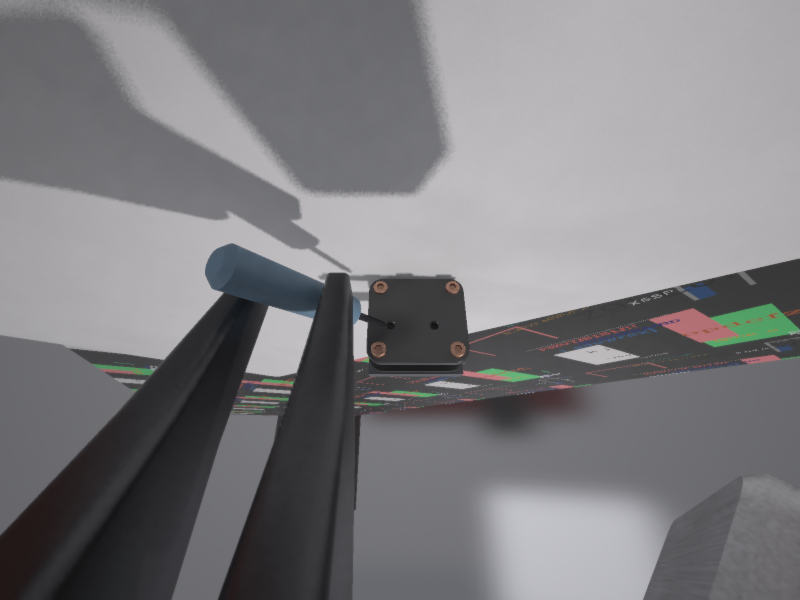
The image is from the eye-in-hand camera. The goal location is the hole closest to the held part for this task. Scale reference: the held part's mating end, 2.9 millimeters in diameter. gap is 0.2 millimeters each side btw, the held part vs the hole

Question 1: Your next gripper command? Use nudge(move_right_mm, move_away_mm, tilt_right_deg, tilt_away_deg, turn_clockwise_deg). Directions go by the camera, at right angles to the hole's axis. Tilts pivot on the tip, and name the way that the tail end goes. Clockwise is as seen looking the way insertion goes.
nudge(1.4, 1.2, 31, 3, 0)
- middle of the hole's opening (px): (390, 325)
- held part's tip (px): (387, 326)
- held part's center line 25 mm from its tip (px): (350, 312)
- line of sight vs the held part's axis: 36°
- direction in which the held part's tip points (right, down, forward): [0.51, 0.27, 0.81]
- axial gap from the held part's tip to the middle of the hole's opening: 2.6 mm
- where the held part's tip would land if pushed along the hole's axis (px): (387, 328)
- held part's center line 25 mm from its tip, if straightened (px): (384, 302)
